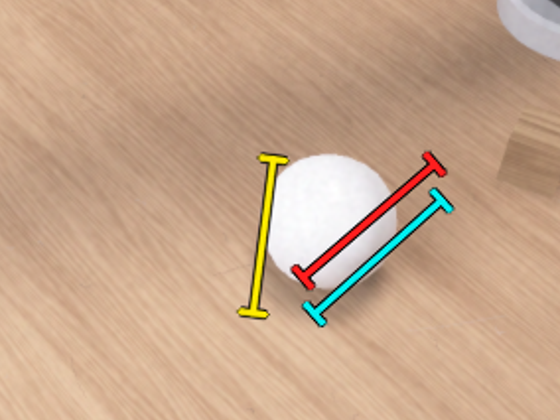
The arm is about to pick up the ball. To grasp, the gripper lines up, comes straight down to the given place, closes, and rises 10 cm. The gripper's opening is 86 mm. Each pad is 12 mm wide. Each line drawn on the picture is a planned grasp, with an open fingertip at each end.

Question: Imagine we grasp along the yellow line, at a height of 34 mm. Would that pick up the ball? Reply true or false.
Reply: false
